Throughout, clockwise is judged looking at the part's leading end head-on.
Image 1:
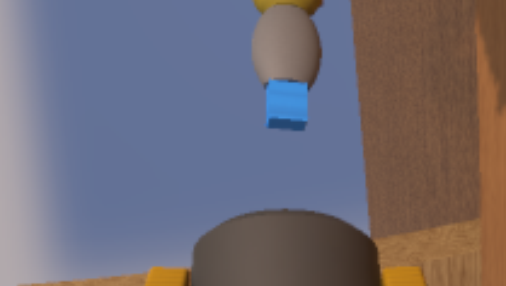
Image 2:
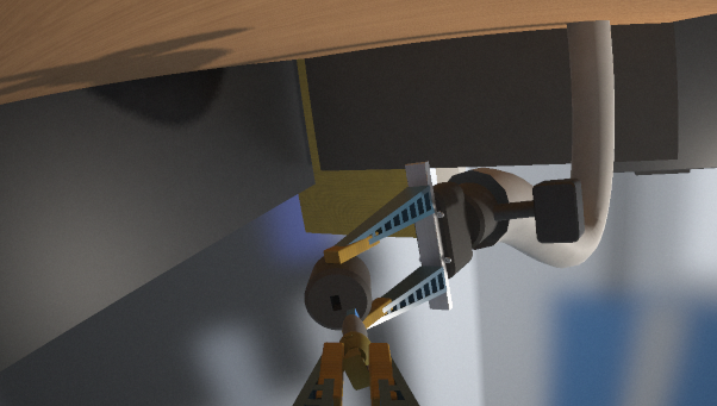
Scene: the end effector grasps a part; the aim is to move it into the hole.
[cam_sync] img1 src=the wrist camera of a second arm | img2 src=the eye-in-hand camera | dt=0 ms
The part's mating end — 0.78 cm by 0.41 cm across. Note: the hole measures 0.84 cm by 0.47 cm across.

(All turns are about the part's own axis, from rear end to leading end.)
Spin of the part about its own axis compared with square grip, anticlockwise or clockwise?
clockwise
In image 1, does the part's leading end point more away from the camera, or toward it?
toward
